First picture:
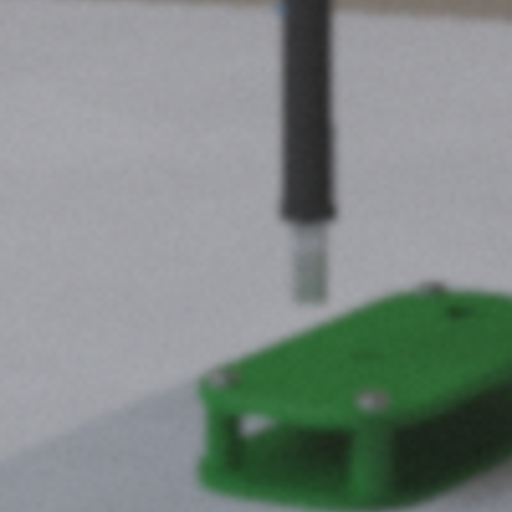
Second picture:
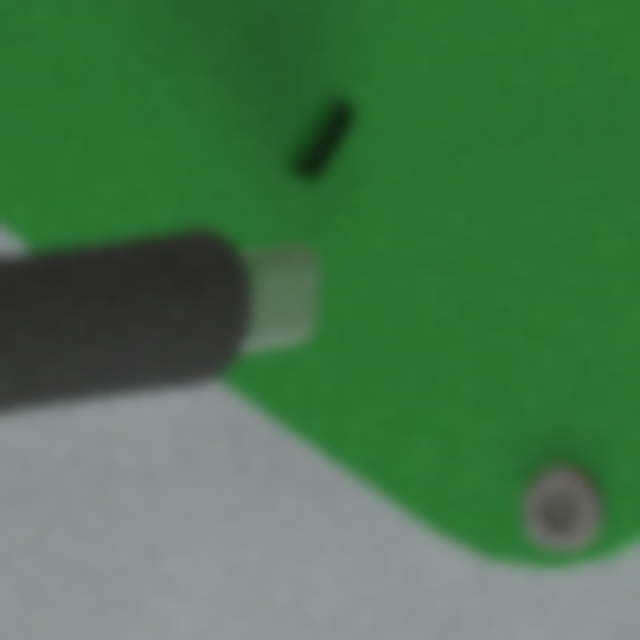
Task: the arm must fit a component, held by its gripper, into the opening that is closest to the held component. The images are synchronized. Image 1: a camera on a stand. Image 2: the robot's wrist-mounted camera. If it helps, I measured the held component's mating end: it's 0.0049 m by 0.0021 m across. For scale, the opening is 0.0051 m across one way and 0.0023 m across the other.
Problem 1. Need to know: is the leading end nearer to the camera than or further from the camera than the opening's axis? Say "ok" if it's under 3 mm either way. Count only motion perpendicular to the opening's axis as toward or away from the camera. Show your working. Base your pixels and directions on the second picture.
The second picture: leading end at [299, 293], opening at [322, 137]
The first picture: leading end at [308, 303], opening at [367, 355]
Let g be the gap along the axis, d the offset away from the second picture's camera, and s the offset downward in the second picture
s ≈ 8.1 mm
In the second picture it looks 0.9 mm out along the axis: 0.39 g + 0.92 d - 0.06 s = 0.9
In the first picture it looks 6.8 mm out along the axis: 0.97 g + 0.25 d - 0.03 s = 6.8
Solving: g = 7.7 mm, d = -1.8 mm
Answer: ok

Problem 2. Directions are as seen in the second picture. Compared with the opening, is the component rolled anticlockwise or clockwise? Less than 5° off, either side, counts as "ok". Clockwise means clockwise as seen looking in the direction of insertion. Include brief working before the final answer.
Across its leading end, its midline runs from [295, 340] to [303, 245]
Matched to the opening, that would run from [276, 332] to [323, 253]
So it's rolled about 27° anticlockwise
Answer: Anticlockwise

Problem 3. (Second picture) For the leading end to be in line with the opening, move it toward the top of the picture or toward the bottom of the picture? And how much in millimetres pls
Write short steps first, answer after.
Leading end at [299, 293], opening at [322, 137]
Gap along the axis ≈ 7.7 mm
Pushed straight in, it lands at [358, 286]
Its miss has a component of 150.0 px toward the bottom of the picture
Scale that way ≈ 18.61 px/mm
Offset = 150.0 / 18.61 = 8.1 mm
Answer: Up, 8.1 mm
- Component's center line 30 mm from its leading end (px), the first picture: [307, 78]
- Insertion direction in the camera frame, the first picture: [-0.02, 0.98, 0.20]
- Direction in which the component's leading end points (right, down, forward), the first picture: [-0.01, 0.98, 0.19]
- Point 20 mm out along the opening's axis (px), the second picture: [151, 133]
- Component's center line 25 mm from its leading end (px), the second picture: [49, 328]
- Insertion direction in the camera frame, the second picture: [0.19, 0.01, 0.98]
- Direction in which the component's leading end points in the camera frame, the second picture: [0.21, 0.00, 0.98]
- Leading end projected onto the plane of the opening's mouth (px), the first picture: [308, 360]
